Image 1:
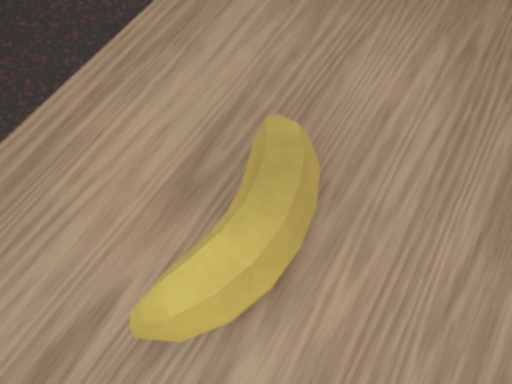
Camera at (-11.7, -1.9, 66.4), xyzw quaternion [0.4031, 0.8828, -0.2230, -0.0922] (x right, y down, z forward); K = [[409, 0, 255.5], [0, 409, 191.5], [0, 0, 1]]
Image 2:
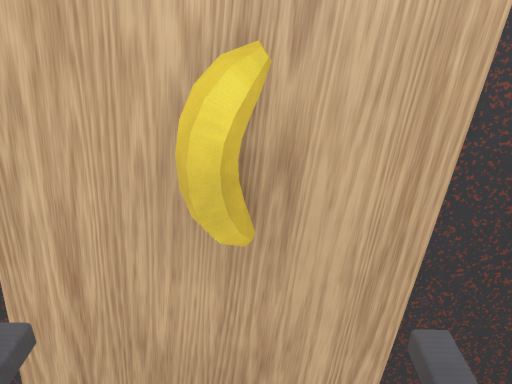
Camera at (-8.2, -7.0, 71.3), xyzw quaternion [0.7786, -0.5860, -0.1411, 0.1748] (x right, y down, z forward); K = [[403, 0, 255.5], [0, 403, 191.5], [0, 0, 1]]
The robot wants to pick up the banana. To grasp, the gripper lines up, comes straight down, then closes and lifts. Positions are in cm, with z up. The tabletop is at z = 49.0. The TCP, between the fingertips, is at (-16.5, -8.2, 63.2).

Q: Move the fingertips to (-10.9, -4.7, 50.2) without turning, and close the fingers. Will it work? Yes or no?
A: No

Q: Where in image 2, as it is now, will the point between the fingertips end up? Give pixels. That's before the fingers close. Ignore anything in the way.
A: (204, 39)

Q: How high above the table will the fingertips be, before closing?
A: 1.2 cm
